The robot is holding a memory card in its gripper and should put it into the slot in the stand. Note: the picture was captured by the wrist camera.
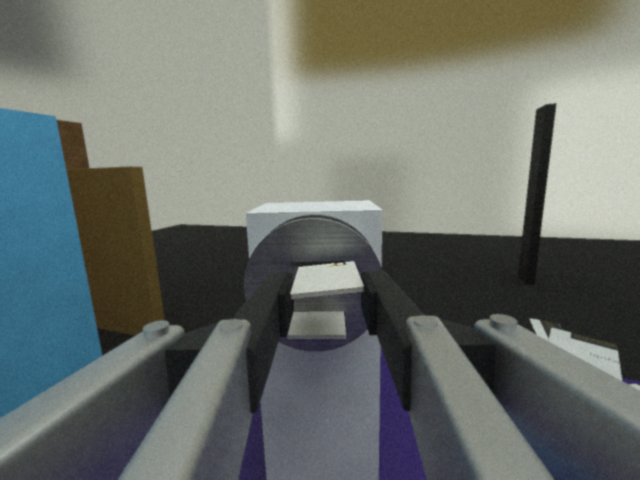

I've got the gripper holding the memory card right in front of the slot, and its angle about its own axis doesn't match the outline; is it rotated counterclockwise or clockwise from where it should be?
It's rotated 5° counterclockwise from where it should be.
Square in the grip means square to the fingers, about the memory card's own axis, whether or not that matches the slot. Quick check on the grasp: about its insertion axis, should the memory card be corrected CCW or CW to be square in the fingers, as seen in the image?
CW
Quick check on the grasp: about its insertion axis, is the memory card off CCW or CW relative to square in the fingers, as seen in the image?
CCW
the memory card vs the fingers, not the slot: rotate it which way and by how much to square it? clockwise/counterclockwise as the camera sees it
clockwise, 5°
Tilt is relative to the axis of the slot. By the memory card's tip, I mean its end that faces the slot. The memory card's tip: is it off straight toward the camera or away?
Away, by 3°.
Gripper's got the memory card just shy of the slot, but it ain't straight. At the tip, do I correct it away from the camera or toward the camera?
Toward
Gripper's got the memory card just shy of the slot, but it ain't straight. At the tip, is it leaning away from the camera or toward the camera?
Away
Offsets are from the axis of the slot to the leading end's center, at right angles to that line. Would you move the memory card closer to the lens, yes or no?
No
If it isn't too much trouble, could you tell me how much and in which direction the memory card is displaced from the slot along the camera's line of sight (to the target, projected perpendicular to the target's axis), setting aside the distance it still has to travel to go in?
2 mm toward the camera
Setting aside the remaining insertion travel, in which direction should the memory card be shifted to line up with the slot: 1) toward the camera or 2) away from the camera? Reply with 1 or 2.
2
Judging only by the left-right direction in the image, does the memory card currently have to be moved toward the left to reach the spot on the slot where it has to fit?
Yes
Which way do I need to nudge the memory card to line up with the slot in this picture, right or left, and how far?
Left, 4 mm
